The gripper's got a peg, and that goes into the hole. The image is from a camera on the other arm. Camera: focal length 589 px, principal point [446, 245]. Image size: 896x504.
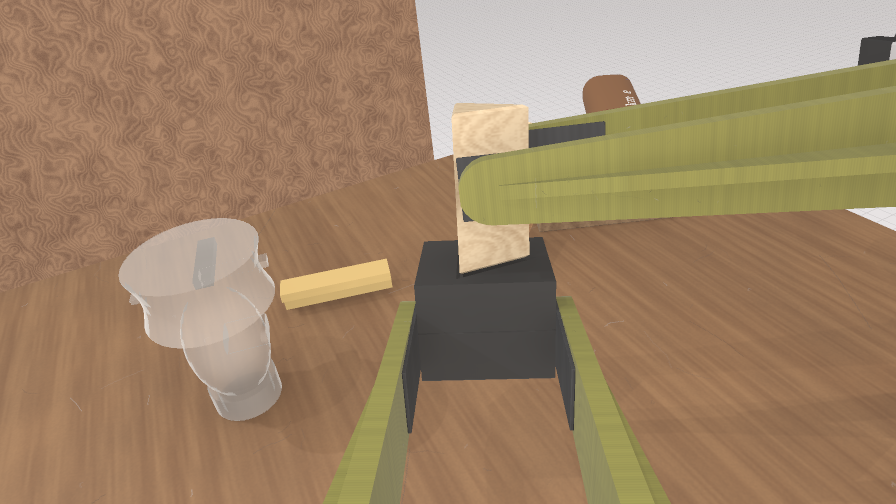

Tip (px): [483, 258]
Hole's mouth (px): [483, 259]
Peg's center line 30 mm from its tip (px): [478, 128]
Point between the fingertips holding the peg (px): [460, 178]
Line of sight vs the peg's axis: 68°
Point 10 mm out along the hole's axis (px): [482, 218]
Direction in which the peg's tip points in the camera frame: [0.06, 0.93, 0.36]
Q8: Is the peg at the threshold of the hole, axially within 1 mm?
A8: Yes
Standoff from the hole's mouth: 0 mm
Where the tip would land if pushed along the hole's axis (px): [483, 259]
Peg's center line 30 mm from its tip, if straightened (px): [478, 128]
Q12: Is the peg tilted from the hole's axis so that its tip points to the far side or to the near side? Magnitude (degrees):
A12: 0°
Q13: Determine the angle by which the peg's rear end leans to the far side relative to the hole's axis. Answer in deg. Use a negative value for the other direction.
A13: 0
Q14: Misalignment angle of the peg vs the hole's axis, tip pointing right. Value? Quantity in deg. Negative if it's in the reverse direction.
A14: 0
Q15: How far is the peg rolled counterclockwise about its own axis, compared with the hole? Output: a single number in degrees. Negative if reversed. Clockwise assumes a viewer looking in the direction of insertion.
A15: 0
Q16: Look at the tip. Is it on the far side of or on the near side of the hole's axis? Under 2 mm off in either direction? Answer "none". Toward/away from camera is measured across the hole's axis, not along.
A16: none
